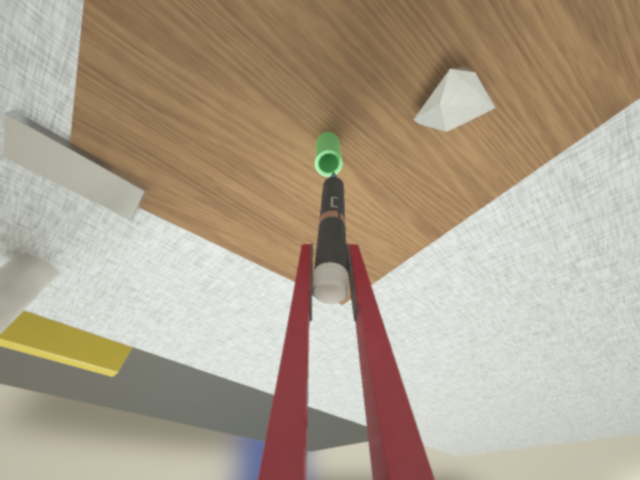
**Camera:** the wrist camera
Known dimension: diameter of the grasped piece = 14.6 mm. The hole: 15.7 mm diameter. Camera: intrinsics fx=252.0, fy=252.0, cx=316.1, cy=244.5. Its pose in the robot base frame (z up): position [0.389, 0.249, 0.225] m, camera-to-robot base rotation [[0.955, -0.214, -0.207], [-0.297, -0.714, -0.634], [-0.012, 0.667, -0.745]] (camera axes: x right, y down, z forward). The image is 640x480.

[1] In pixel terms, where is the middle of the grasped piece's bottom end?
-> (333, 172)
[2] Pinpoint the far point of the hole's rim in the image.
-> (329, 173)
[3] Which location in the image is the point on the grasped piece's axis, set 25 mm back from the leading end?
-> (333, 188)
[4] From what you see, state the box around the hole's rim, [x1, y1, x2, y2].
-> [318, 153, 338, 173]
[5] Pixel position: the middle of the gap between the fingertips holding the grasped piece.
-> (329, 248)
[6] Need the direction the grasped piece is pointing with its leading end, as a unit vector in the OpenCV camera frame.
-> [0.07, -0.64, 0.77]
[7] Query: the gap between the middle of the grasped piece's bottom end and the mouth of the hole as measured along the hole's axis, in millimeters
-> 7.5 mm
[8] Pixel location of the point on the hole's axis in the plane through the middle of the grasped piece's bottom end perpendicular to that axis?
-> (328, 168)
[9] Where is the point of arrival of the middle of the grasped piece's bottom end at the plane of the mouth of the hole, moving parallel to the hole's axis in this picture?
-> (333, 168)
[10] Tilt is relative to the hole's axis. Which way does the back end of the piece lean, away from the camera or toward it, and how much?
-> Toward the camera, 2.6 degrees.
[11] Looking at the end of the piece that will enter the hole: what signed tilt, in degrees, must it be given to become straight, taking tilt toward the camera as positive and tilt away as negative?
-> 2.6°
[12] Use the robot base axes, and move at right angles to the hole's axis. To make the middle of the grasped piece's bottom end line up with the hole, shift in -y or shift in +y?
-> +y
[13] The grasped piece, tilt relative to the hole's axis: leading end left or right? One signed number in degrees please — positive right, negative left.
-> 2.9
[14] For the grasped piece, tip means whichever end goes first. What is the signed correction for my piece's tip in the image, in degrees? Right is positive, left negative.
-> -2.9°
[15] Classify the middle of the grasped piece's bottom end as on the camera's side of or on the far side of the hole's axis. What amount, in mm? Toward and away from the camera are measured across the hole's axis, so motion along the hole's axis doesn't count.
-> far side, 3.9 mm
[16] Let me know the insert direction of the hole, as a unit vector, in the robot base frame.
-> [0.00, 0.00, -1.00]
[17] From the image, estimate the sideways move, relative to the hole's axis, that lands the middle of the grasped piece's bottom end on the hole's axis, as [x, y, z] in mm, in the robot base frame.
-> [-2.6, 4.5, 0.0]
